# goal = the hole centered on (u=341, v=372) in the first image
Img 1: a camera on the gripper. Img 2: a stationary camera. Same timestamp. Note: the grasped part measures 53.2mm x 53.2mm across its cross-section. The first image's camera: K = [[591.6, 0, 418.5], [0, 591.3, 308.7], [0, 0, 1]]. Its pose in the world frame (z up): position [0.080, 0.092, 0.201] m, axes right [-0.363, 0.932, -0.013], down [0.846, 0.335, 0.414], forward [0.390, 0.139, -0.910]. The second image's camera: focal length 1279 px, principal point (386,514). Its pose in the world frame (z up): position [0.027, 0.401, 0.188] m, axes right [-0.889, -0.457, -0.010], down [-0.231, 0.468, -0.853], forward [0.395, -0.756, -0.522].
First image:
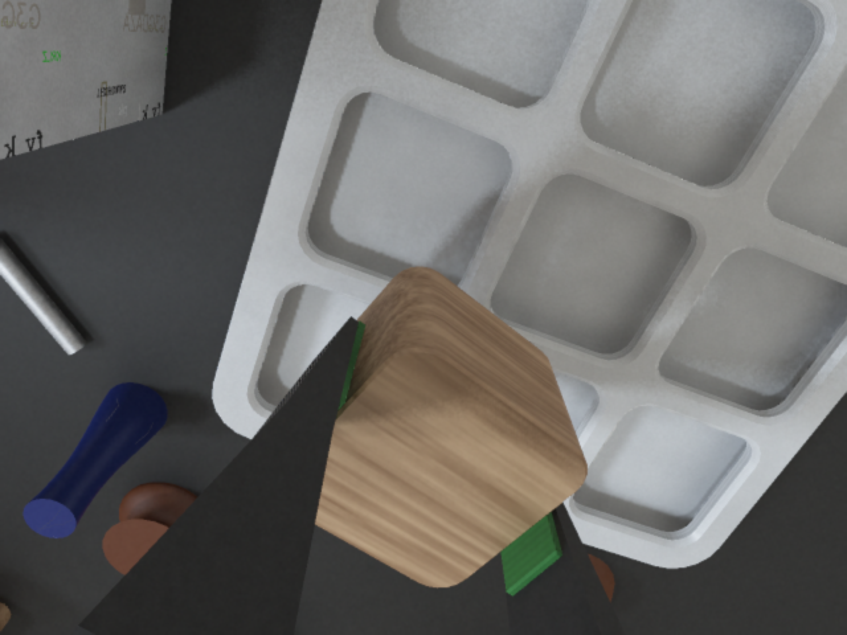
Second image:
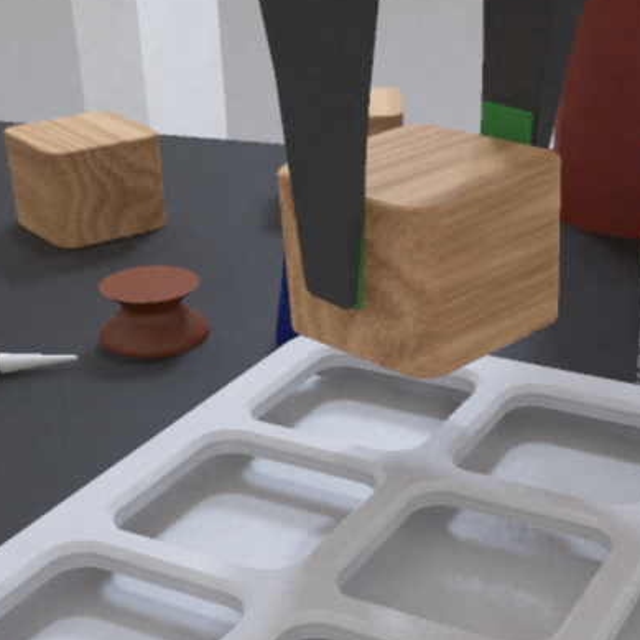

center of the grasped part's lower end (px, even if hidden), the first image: (428,377)
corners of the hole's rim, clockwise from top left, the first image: (288,279), (441,333), (387,453), (247,408)
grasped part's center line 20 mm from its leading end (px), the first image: (429,422)
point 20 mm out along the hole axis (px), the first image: (332,404)
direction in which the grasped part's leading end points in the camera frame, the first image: [0.00, -0.45, 0.89]
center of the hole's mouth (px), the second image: (365,393)
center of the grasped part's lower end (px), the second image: (424,321)
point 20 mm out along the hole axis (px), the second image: (364,330)
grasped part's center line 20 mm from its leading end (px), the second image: (421,247)
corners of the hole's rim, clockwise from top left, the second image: (238,412), (330,343), (486,375), (406,452)
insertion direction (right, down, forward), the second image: [0.01, 0.85, 0.52]
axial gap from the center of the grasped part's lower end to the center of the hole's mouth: 36 mm
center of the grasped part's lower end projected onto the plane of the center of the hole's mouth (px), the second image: (423,444)
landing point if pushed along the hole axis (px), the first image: (428,322)
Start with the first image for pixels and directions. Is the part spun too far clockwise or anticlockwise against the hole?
clockwise
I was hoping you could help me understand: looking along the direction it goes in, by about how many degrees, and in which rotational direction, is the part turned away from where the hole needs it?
18.2° clockwise
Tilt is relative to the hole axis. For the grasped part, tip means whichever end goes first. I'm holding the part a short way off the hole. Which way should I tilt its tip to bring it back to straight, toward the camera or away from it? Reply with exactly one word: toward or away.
away
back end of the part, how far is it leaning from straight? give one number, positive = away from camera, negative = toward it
+2.3°
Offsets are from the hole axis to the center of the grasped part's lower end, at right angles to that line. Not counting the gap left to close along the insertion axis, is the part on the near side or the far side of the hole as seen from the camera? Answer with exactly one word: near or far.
near
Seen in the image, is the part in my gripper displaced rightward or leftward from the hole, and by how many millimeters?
Rightward, 27 mm
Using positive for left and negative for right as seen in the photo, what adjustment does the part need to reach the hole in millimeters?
+27 mm
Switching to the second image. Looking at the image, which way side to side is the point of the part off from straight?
Right
